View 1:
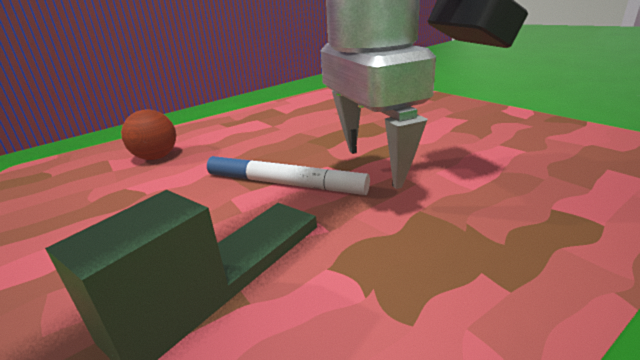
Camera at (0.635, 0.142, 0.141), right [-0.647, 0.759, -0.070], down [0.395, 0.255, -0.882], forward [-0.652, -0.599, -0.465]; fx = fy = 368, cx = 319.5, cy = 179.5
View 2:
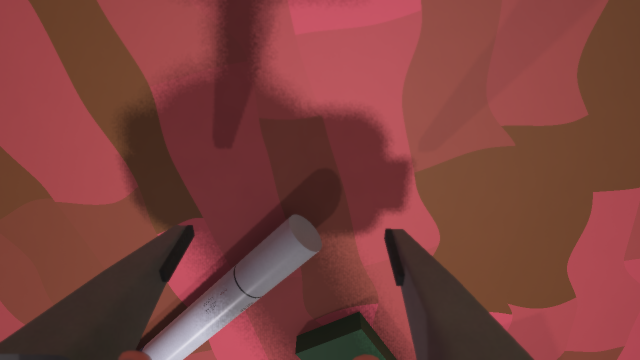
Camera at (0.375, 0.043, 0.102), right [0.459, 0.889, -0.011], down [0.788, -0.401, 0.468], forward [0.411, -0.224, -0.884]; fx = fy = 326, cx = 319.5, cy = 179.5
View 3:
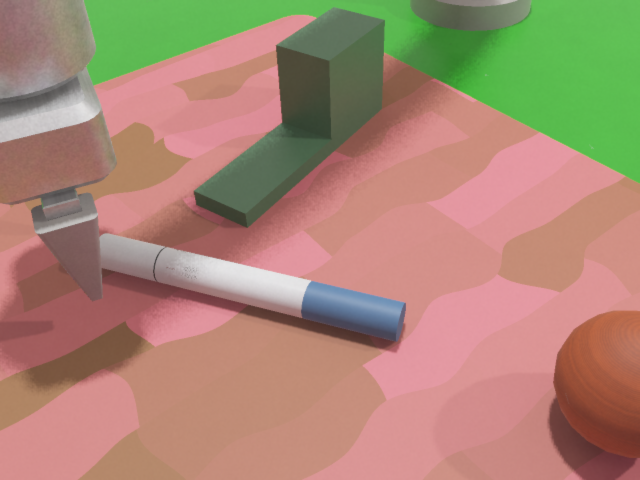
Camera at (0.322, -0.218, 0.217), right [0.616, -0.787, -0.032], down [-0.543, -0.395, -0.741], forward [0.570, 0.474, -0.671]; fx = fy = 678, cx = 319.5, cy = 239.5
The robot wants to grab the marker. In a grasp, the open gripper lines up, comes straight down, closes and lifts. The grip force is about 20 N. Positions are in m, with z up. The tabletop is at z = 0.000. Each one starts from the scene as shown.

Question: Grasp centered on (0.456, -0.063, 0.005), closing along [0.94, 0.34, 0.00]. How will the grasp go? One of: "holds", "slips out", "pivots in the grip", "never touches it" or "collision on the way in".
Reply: holds

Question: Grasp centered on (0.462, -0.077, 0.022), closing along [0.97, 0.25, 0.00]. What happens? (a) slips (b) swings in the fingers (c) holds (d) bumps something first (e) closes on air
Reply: e

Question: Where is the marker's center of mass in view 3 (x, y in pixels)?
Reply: (243, 284)

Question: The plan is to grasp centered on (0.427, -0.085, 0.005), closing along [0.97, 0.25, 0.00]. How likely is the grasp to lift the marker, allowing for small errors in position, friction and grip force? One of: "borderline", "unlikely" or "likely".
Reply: unlikely

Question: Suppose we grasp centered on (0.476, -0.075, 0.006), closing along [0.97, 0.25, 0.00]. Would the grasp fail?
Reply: No.
